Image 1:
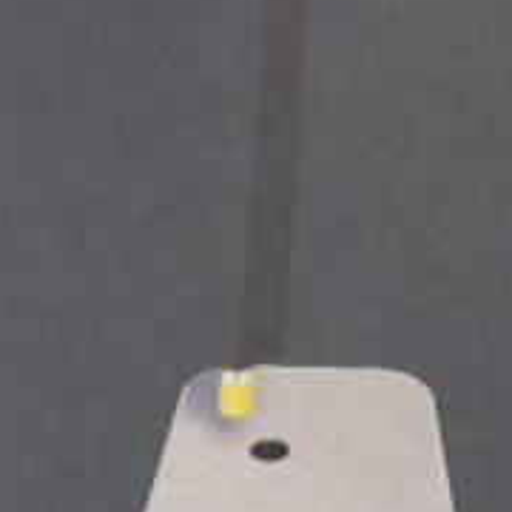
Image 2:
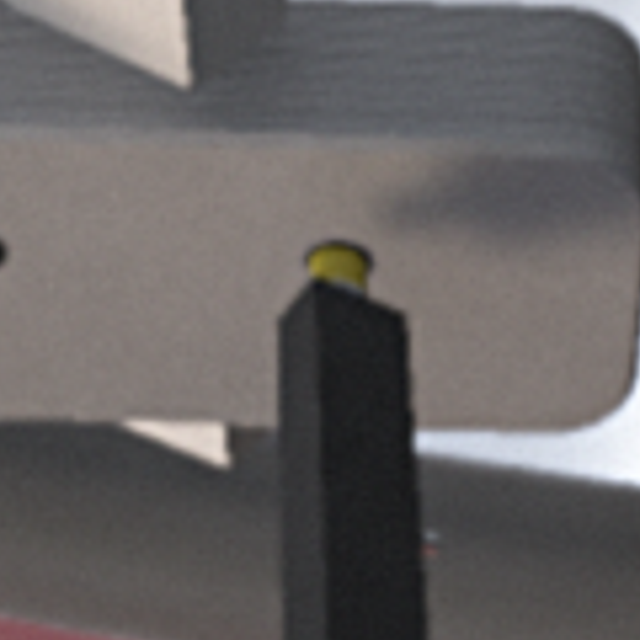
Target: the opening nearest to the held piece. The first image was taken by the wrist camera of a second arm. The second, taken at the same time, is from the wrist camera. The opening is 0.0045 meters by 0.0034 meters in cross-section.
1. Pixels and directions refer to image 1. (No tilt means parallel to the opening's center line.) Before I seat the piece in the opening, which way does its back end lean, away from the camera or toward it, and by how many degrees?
Away from the camera, by 4.4 degrees.
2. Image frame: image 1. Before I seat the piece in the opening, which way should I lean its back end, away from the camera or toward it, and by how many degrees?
Toward the camera, by 4.4 degrees.
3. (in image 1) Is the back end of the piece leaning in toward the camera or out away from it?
away
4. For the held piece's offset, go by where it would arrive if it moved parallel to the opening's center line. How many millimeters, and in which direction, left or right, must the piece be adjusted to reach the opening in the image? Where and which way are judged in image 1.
3.1 mm, right
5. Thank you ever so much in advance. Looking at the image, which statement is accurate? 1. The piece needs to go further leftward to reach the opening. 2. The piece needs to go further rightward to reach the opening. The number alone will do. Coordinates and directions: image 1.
2
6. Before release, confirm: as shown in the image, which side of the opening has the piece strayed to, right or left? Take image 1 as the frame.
Left
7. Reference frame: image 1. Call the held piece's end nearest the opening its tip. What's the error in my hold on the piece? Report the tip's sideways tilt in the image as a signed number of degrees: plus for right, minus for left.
-3.6°
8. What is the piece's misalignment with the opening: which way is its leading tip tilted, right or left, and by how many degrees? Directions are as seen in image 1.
Left, 3.6 degrees
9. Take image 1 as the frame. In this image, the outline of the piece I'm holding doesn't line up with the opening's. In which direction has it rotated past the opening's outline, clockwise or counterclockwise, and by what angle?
Clockwise, 32.0°.
